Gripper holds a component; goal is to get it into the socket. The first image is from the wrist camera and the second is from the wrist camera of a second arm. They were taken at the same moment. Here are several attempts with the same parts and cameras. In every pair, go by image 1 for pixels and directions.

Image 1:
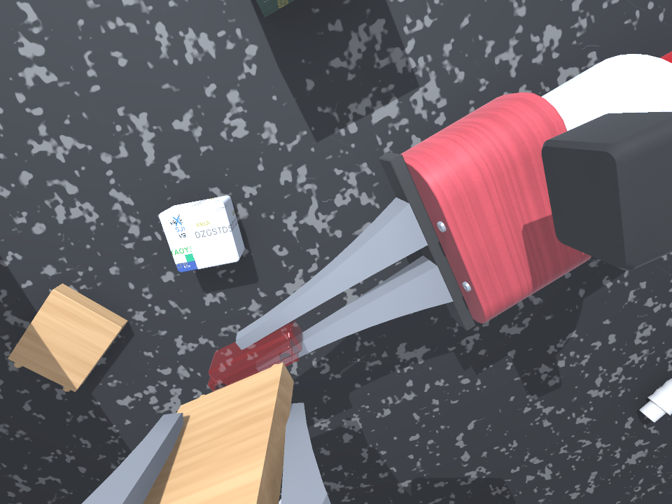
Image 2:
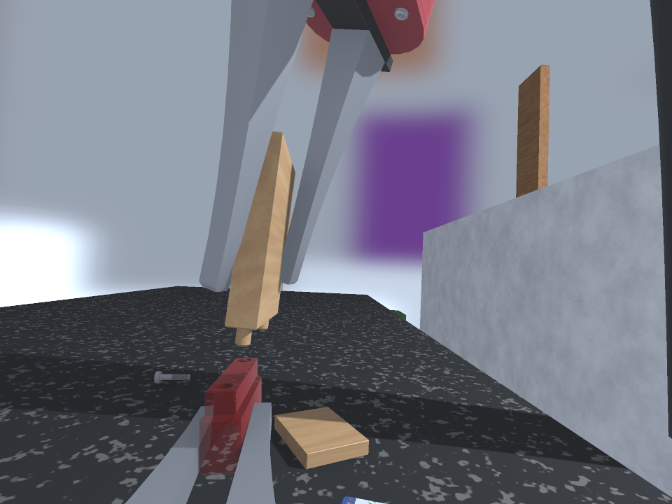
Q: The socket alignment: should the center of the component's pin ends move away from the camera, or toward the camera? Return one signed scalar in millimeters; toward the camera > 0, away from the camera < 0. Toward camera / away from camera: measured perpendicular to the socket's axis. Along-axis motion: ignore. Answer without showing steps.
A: -5

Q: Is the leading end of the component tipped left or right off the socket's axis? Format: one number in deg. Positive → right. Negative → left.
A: 5

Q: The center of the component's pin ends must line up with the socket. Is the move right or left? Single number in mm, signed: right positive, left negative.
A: 4

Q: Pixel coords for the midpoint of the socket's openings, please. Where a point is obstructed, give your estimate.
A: (253, 373)

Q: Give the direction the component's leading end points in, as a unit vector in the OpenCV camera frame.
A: [-0.04, -0.26, 0.96]

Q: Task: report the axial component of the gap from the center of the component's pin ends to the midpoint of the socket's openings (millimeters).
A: 12 mm

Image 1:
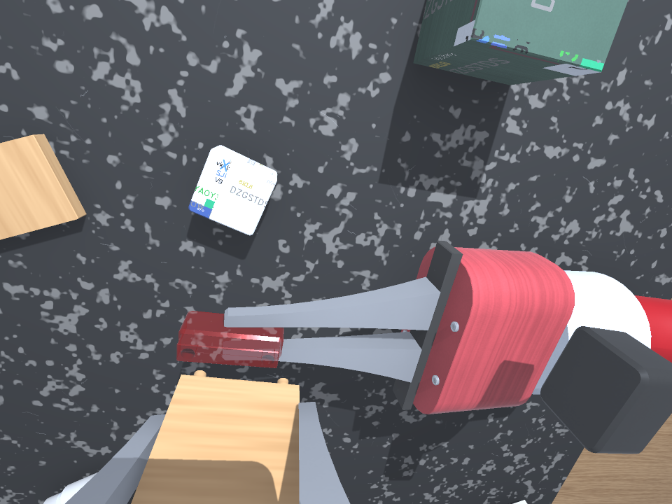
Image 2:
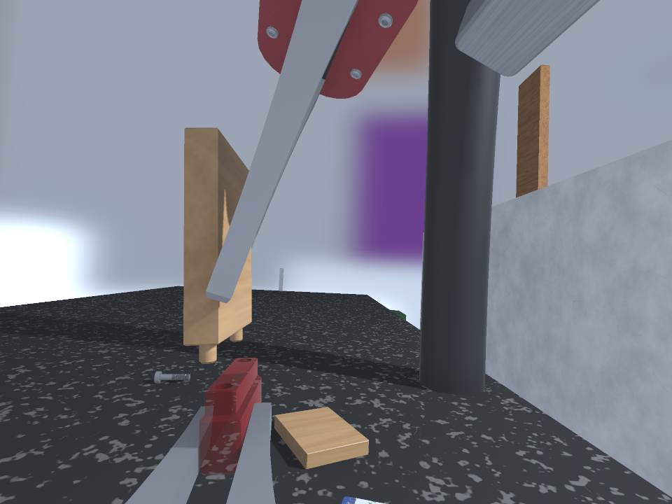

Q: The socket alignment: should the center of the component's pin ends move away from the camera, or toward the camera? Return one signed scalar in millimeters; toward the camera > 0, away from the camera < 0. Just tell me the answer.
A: 2

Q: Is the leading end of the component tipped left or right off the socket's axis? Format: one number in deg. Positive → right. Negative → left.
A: 0

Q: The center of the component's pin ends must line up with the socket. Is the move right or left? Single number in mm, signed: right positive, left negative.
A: -7

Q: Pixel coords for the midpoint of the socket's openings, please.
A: (228, 356)

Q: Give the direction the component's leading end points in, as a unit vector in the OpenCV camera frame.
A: [-0.11, -0.41, 0.91]

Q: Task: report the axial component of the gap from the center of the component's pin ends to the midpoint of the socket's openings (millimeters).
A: 9 mm
